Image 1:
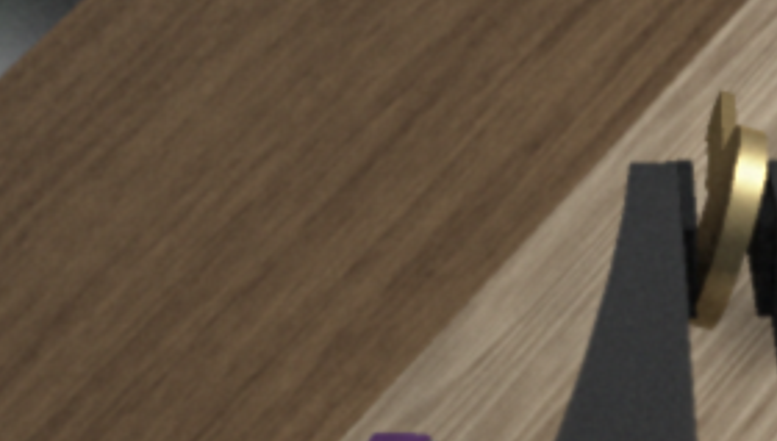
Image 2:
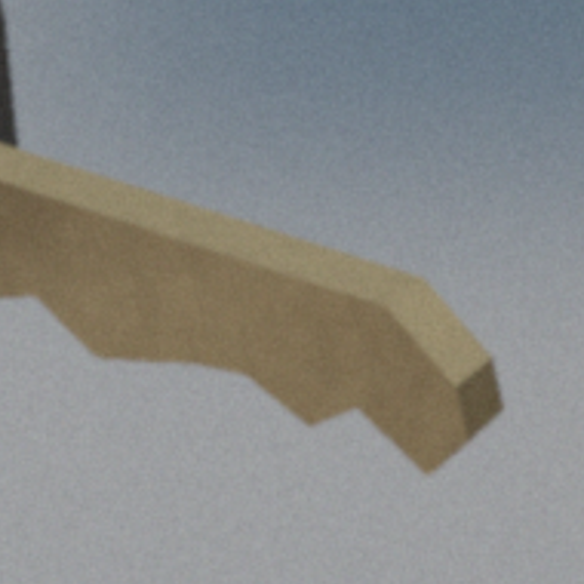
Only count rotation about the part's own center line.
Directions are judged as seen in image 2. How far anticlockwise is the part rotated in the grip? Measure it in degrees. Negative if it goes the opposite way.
+17
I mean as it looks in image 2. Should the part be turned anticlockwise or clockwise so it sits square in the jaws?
clockwise
